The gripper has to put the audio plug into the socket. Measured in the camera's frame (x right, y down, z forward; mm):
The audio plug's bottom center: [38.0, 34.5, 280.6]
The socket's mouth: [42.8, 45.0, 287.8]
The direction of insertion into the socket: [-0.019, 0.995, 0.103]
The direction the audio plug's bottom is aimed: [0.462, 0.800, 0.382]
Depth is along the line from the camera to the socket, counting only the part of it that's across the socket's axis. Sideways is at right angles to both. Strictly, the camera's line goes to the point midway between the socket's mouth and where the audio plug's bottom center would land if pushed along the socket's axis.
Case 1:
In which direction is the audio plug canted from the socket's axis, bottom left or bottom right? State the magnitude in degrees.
25° right
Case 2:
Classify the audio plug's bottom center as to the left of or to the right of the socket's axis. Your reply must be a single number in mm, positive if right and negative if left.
-4
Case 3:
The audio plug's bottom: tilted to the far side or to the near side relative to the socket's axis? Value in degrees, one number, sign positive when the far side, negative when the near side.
24
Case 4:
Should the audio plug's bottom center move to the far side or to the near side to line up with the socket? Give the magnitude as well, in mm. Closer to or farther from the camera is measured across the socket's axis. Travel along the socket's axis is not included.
7 mm to the far side
